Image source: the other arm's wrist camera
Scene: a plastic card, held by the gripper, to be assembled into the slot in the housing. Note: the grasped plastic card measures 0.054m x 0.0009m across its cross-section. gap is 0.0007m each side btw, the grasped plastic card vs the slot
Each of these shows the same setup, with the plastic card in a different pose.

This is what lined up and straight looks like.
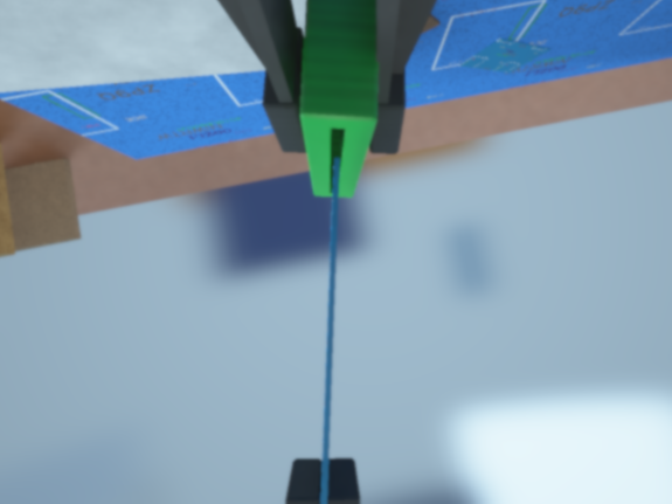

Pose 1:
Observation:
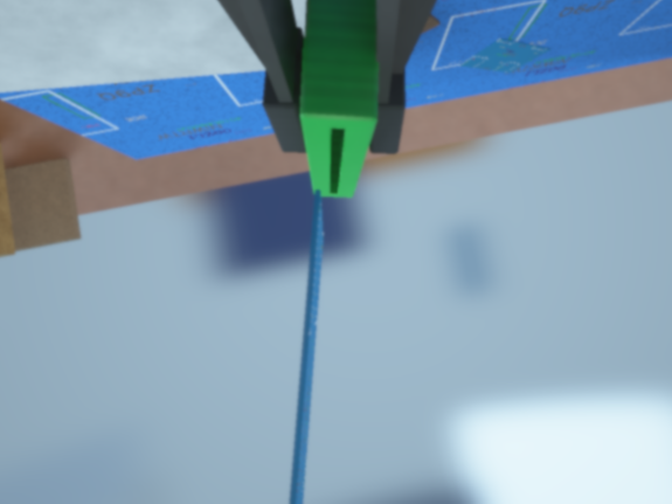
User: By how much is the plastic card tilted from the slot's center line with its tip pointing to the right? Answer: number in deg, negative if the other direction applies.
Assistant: 2

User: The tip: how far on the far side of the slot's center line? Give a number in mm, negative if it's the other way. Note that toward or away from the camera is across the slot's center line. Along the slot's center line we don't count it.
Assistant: -1.3

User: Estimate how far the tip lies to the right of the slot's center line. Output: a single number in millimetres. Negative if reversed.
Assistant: -2.9

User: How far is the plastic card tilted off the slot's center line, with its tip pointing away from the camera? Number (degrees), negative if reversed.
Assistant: 4
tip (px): [320, 222]
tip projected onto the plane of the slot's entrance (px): [322, 168]
